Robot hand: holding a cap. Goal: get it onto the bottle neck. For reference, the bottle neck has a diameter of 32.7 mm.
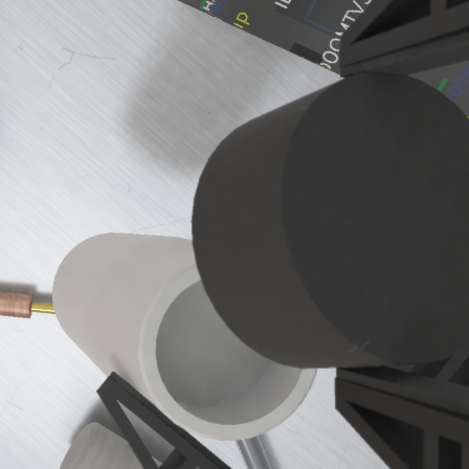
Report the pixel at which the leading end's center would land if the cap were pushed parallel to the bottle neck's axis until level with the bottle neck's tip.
(237, 235)
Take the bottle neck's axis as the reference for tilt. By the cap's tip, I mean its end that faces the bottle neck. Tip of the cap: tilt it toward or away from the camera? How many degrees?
Away, 16.0°
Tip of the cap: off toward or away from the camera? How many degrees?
Toward, 16.0°
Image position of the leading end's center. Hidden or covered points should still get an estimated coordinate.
(300, 239)
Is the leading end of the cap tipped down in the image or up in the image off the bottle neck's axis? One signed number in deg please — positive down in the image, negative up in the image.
14.1
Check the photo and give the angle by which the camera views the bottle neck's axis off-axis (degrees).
17.8 deg
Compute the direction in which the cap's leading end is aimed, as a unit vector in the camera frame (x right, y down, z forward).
[-0.38, 0.14, 0.91]
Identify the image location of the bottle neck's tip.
(231, 349)
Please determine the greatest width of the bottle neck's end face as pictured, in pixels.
178 px
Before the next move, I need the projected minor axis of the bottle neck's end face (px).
174 px
